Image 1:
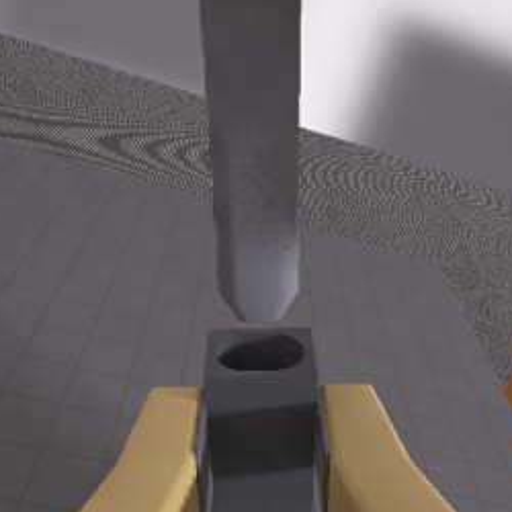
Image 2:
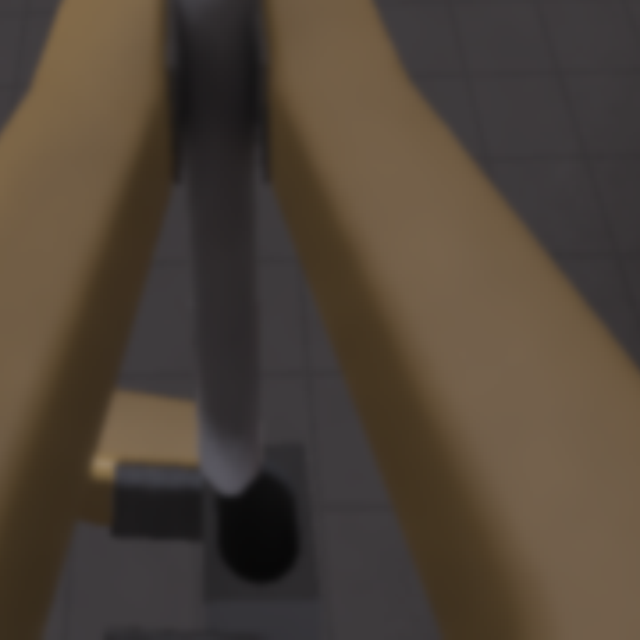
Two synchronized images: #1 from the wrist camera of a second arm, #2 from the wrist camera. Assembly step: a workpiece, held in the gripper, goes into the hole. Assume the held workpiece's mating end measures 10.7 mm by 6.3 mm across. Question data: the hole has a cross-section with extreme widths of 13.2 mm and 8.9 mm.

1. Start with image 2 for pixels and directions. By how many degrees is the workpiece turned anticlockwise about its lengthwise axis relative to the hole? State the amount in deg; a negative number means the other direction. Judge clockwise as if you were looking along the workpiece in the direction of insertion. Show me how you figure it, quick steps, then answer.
Across its leading end, its midline runs from [211, 463] to [247, 463]
Matched to the hole, that would run from [211, 463] to [247, 463]
So it's rolled about 0°
Final answer: 0
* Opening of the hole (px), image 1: [259, 351]
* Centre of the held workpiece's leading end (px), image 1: [259, 314]
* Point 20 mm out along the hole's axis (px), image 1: [257, 230]
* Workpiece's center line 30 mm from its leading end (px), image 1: [252, 91]
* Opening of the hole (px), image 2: [257, 517]
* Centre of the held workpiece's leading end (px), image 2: [229, 463]
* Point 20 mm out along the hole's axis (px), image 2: [253, 385]
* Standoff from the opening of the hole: 8.6 mm
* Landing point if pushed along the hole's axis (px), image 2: [231, 517]
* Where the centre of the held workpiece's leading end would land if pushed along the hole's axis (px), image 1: [260, 363]
